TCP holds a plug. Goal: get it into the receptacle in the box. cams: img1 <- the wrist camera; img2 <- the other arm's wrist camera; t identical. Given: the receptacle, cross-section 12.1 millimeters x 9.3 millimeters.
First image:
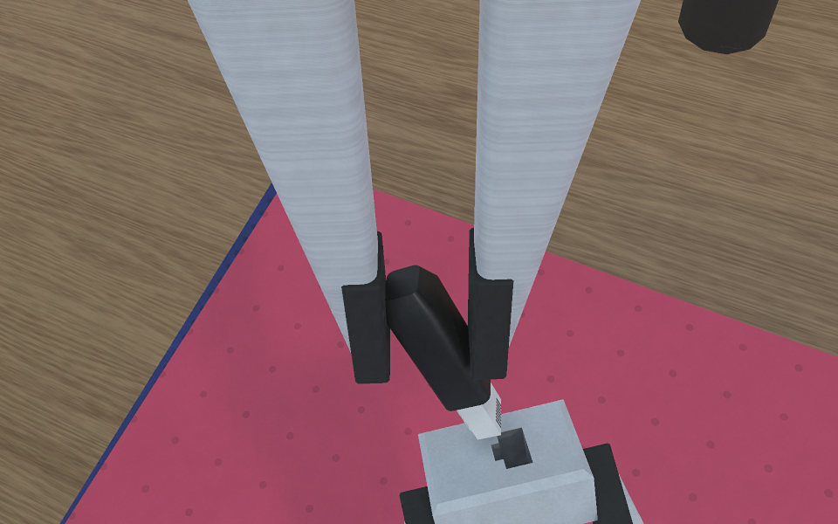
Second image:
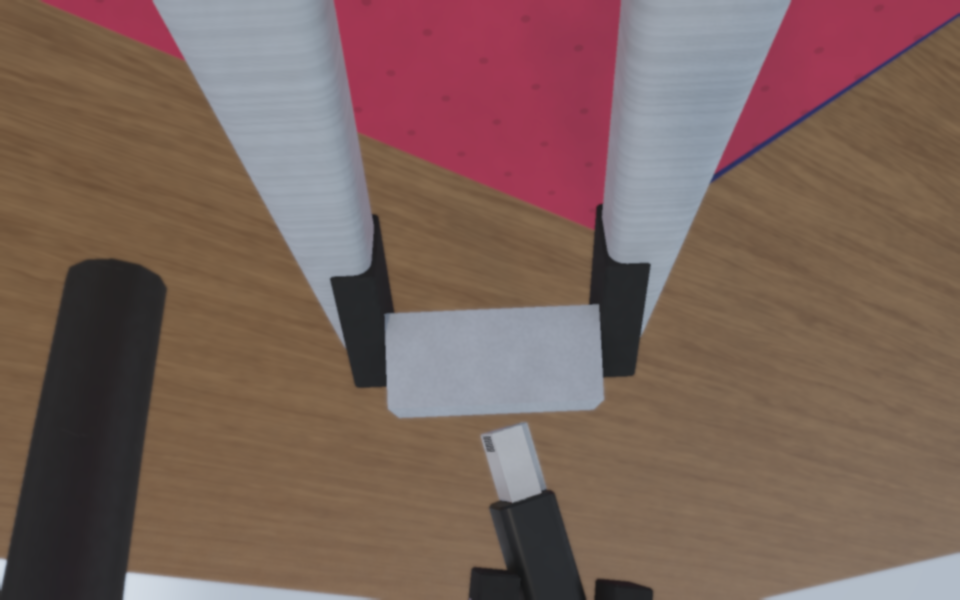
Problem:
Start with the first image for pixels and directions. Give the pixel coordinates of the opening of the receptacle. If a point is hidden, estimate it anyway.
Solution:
(514, 447)

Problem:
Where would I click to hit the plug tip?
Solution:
(489, 419)

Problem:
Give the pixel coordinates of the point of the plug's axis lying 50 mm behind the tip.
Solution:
(411, 297)

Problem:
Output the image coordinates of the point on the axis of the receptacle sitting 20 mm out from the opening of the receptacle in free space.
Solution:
(504, 396)

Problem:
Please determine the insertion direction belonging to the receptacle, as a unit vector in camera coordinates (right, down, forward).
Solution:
[0.19, 0.77, 0.61]

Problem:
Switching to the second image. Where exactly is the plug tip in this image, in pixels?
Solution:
(500, 429)

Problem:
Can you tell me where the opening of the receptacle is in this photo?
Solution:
(478, 412)

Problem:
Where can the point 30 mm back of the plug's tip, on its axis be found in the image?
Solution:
(540, 566)

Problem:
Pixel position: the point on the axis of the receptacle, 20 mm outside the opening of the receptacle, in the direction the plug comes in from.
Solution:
(482, 510)

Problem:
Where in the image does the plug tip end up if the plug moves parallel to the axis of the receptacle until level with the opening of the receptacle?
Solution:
(499, 410)

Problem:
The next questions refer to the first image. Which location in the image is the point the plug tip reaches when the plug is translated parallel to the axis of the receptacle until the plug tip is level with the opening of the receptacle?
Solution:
(491, 429)

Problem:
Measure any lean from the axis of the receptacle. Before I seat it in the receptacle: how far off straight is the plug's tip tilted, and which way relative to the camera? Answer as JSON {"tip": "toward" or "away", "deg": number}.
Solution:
{"tip": "away", "deg": 2.0}

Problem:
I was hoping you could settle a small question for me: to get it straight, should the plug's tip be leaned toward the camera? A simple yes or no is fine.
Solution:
Yes

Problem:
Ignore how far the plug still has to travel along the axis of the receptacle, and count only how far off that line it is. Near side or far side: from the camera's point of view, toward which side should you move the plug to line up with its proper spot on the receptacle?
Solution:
Near side

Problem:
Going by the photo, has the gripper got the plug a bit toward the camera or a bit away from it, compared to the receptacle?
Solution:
A bit away from the camera, 7.3 mm.

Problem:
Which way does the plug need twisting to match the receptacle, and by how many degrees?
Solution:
Counterclockwise, 13.7°

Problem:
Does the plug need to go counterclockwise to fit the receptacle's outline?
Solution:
Yes

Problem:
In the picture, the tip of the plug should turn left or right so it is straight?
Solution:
left

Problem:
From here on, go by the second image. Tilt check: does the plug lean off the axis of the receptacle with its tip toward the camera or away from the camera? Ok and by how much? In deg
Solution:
Away, 1.1°
